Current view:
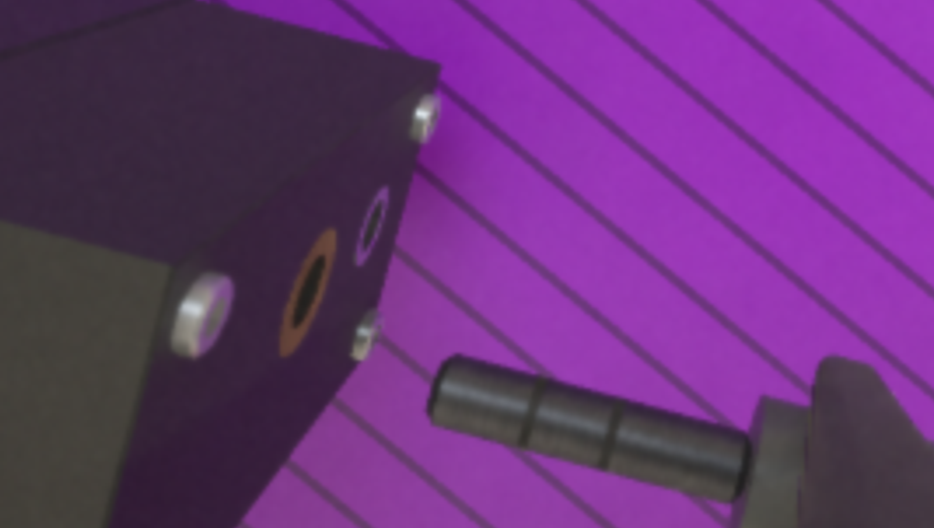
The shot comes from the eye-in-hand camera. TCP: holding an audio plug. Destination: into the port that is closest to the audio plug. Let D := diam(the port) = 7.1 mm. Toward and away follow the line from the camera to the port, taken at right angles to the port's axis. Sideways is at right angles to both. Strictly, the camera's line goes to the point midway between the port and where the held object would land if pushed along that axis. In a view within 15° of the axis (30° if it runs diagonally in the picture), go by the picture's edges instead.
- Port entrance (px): (308, 291)
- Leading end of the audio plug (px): (434, 386)
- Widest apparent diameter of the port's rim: 80 px
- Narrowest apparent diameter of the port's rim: 17 px
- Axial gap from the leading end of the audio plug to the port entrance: 14.9 mm
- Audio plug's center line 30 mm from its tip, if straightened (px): (746, 468)
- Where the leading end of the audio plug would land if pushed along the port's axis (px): (279, 345)

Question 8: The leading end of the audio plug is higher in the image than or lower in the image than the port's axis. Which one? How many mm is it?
Lower, 5.1 mm

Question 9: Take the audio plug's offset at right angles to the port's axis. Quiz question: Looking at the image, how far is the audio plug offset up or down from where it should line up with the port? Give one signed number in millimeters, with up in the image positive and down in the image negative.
-5.1 mm

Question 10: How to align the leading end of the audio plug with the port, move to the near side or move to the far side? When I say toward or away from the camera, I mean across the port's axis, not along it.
Far side

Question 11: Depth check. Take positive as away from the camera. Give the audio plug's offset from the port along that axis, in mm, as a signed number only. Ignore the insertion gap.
-3.2
